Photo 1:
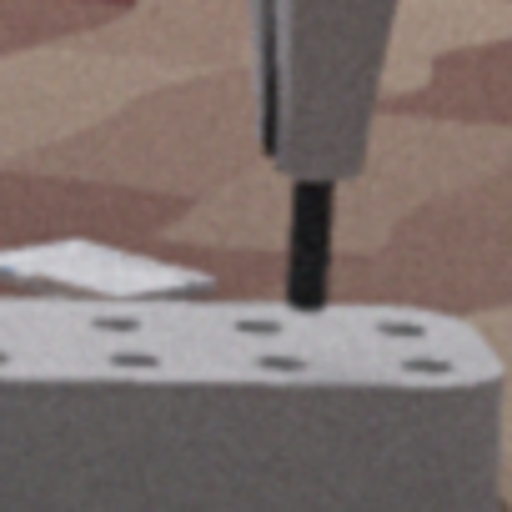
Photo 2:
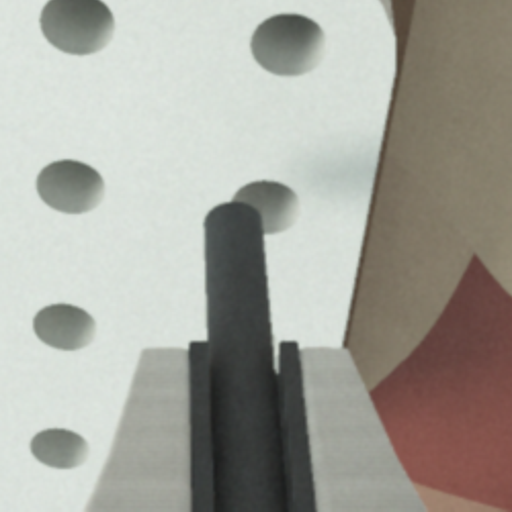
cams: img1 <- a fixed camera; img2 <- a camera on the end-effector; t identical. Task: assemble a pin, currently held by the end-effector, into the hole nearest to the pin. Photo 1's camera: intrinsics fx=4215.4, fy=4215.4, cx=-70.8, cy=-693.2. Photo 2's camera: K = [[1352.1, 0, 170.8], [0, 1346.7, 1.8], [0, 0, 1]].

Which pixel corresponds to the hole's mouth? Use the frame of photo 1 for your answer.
(281, 363)
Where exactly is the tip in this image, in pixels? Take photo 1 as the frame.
(306, 308)
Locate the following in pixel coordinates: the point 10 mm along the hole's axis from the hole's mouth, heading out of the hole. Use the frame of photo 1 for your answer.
(284, 281)
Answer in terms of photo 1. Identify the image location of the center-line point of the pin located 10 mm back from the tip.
(311, 228)
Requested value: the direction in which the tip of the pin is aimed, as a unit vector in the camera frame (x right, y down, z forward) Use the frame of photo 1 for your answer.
[-0.05, 1.00, 0.08]
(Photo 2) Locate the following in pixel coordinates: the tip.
(232, 219)
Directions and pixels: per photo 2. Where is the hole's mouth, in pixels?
(265, 207)
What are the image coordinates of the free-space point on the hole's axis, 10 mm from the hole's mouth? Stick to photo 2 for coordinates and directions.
(263, 283)
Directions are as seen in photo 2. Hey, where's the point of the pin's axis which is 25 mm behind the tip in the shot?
(246, 449)
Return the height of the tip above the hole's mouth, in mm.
6.1 mm
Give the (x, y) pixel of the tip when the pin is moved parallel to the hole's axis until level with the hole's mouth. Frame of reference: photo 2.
(235, 176)
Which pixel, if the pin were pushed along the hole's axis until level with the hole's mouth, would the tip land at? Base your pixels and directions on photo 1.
(304, 357)
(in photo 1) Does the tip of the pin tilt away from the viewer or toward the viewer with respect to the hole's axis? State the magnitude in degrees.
away, 4°
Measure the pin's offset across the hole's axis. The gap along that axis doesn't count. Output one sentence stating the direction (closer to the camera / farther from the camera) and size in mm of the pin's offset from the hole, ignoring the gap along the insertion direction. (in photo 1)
The pin is 3.7 mm farther from the camera.
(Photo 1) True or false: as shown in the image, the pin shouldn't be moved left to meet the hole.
False
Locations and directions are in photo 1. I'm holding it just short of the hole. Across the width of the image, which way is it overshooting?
To the right.
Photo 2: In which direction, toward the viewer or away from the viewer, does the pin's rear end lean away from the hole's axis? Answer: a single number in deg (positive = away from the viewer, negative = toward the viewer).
0
